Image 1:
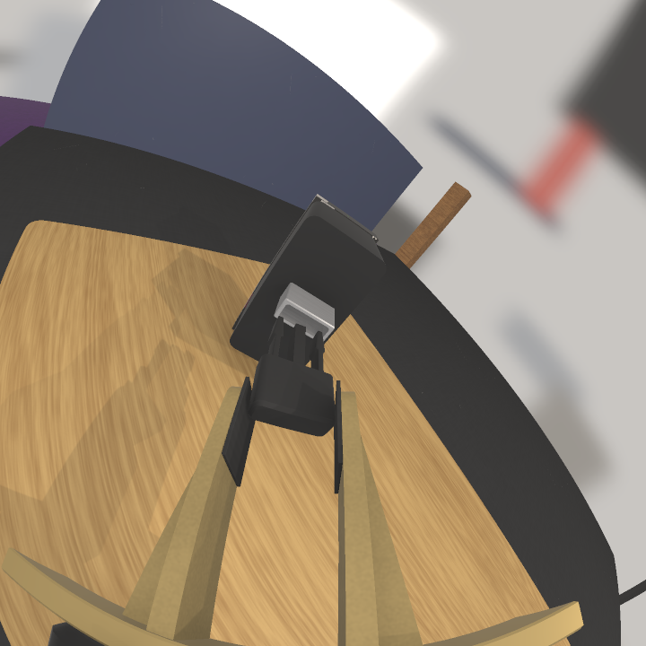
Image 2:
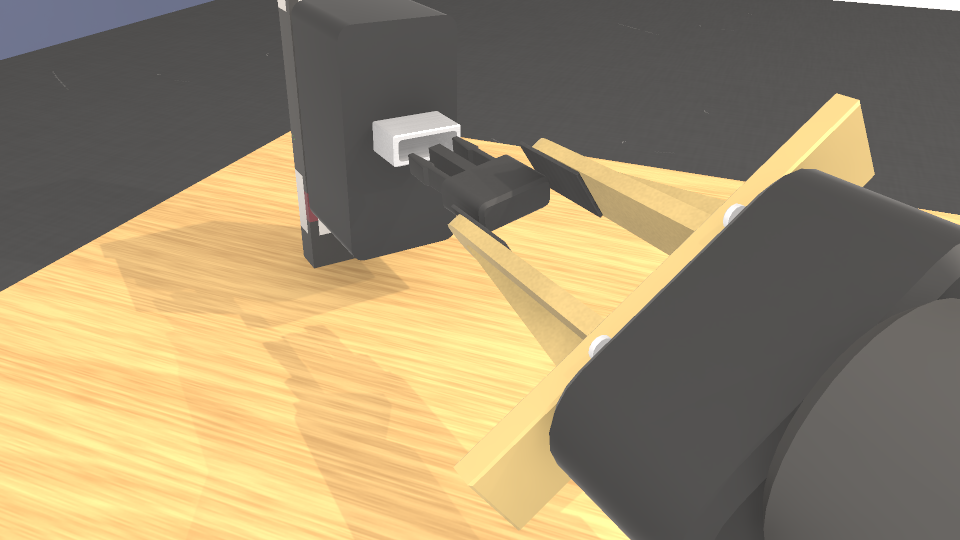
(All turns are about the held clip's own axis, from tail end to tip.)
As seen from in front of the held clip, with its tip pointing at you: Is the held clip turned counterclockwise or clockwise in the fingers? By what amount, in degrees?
26° counterclockwise
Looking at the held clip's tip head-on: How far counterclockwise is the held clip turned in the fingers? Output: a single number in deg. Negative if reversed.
26
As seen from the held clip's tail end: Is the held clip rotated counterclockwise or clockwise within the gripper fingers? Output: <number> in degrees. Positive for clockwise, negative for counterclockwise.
26
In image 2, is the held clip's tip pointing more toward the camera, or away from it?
away
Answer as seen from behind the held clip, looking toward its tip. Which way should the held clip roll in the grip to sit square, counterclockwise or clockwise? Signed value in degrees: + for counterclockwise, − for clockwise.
26
